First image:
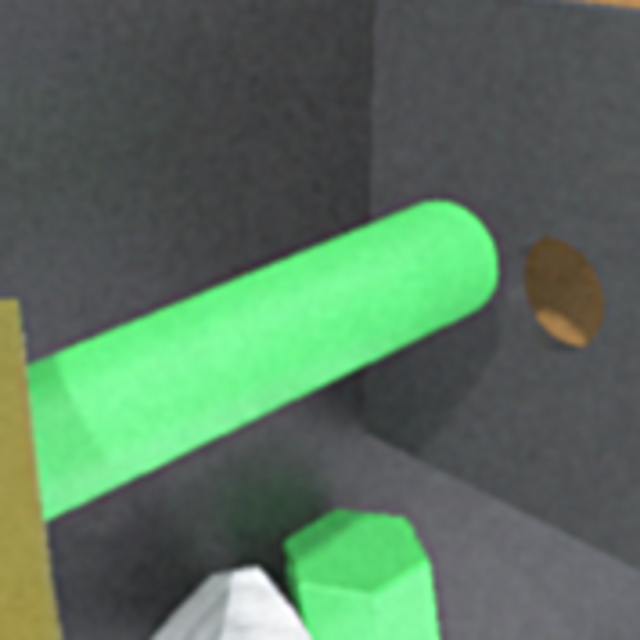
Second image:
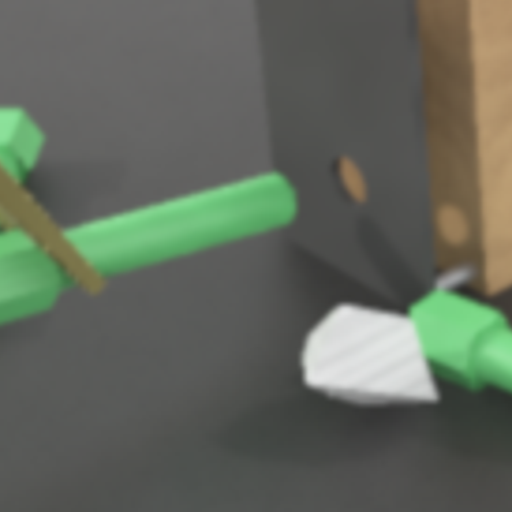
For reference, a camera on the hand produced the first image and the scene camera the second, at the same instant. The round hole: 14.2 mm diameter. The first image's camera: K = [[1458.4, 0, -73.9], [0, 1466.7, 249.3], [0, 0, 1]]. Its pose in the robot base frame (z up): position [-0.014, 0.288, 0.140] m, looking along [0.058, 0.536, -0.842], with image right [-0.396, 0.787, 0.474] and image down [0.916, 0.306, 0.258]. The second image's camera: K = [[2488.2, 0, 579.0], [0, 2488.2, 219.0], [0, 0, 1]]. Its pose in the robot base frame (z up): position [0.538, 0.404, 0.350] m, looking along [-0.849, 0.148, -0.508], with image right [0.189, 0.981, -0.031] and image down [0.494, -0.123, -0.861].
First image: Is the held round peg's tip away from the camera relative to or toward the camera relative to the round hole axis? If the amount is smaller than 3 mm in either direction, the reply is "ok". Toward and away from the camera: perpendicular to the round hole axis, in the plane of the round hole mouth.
ok

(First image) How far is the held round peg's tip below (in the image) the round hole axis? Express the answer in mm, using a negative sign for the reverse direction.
-8

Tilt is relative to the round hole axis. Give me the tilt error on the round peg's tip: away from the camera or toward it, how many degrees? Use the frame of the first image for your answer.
Away from the camera, 7°

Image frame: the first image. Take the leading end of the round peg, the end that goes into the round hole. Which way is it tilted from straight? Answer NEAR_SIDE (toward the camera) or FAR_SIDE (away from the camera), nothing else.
FAR_SIDE
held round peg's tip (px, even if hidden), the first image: (455, 253)
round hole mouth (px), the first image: (552, 294)
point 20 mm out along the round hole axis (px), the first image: (430, 336)
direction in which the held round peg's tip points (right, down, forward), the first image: [0.80, -0.27, 0.54]
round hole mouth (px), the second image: (348, 182)
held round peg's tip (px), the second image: (285, 197)
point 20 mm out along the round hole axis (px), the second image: (286, 209)
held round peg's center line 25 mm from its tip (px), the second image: (206, 220)
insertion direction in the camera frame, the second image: [0.74, -0.36, 0.57]
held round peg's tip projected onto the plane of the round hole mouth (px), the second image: (329, 177)
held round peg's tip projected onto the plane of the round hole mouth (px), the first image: (543, 226)
